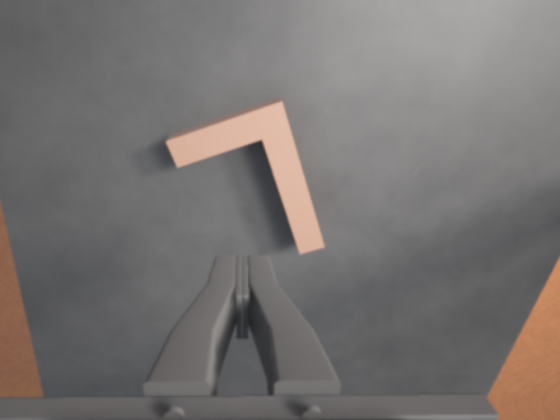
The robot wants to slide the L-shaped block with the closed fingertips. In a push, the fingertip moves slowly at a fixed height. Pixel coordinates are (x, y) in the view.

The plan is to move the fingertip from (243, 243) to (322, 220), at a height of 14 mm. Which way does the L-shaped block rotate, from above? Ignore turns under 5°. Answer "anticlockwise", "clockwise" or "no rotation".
anticlockwise
